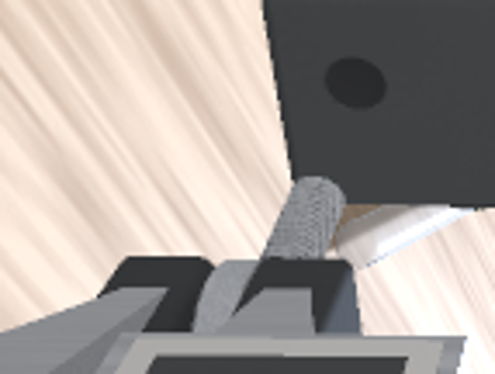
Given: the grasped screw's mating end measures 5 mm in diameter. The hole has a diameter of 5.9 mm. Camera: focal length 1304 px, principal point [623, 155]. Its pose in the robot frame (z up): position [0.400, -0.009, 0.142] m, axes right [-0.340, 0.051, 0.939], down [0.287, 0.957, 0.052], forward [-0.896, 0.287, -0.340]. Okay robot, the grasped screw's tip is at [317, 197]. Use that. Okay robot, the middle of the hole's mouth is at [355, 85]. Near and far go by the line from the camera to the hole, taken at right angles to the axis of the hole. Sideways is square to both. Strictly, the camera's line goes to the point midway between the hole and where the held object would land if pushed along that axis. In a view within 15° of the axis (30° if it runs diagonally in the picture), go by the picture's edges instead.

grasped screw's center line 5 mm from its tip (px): [303, 232]
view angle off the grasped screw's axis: 40°
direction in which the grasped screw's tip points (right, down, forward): [0.05, -0.57, 0.82]
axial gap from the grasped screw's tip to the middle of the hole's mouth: 16.2 mm
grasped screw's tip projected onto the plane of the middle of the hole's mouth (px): [356, 100]
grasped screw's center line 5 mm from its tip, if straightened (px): [304, 232]
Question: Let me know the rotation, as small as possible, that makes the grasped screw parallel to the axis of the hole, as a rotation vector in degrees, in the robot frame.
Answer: [0, -1, 0]
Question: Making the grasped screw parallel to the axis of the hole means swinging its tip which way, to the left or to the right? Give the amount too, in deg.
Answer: left, 1°
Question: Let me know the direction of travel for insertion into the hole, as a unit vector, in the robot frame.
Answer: [-0.91, -0.30, -0.27]
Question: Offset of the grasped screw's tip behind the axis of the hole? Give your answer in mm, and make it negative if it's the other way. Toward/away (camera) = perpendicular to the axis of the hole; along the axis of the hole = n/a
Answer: 1.6
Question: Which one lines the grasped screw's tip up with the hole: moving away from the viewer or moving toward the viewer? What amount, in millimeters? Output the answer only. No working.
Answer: toward, 1.6 mm
